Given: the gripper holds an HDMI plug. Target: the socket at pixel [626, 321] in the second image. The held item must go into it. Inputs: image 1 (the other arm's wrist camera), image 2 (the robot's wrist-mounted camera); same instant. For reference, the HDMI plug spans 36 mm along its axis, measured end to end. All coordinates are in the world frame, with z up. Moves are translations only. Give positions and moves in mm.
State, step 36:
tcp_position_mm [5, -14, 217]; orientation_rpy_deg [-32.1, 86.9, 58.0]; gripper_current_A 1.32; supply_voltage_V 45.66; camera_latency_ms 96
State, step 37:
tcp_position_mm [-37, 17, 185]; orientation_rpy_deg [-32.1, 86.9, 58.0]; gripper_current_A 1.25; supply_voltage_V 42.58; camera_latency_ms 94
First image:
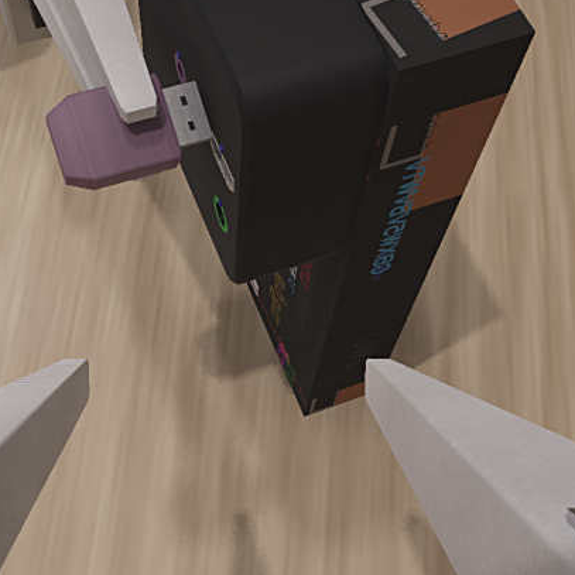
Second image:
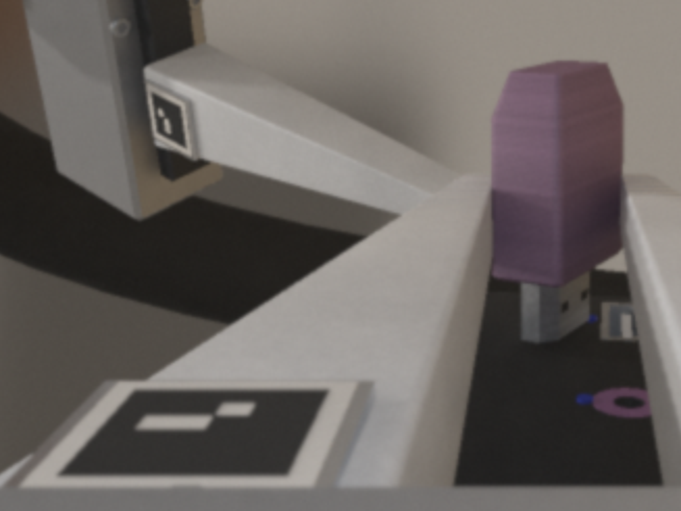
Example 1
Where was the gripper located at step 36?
[5, -14, 217]

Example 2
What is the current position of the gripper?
[-37, 17, 185]

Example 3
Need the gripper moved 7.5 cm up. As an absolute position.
[-37, 17, 260]

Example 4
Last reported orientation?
[-32.1, 86.9, 58.0]
